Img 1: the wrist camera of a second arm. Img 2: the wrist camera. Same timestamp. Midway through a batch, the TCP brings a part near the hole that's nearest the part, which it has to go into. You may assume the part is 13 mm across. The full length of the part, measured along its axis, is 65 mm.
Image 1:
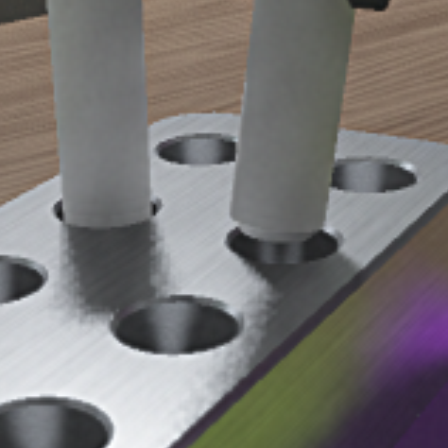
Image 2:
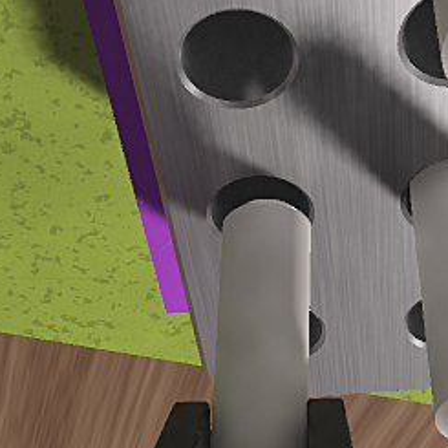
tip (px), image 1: (274, 233)
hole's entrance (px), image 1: (284, 239)
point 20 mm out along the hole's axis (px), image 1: (284, 96)
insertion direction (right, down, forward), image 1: [0.04, 0.90, 0.44]
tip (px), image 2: (267, 216)
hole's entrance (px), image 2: (260, 215)
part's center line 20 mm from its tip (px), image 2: (262, 335)
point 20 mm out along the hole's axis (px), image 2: (260, 319)
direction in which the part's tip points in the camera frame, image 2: [0.06, -0.90, 0.44]
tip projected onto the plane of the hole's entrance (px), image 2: (267, 211)
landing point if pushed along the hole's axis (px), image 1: (274, 240)
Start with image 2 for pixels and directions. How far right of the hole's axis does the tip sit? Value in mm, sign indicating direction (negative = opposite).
1
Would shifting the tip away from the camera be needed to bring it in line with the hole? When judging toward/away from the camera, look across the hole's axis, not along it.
yes
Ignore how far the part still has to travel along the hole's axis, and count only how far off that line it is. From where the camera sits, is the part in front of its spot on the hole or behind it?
in front
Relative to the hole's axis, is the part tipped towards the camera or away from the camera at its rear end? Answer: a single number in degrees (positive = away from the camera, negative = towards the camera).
10.3
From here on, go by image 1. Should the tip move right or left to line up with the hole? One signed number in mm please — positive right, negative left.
1
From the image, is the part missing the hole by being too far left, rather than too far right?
Yes
